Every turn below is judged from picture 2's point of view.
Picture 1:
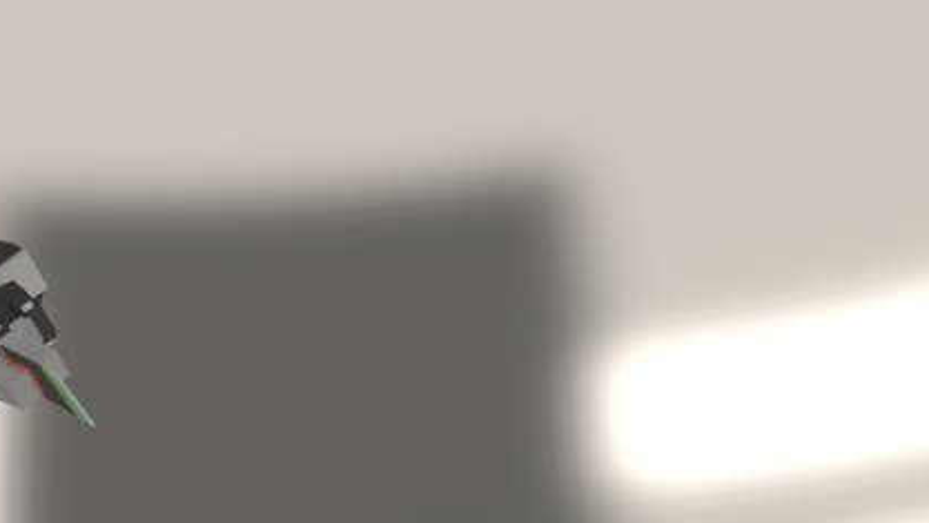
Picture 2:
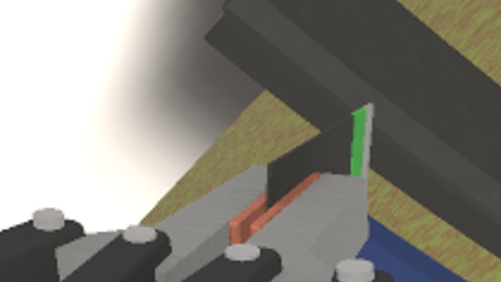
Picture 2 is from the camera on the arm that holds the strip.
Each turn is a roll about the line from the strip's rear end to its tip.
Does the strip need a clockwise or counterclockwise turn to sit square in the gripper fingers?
Counterclockwise
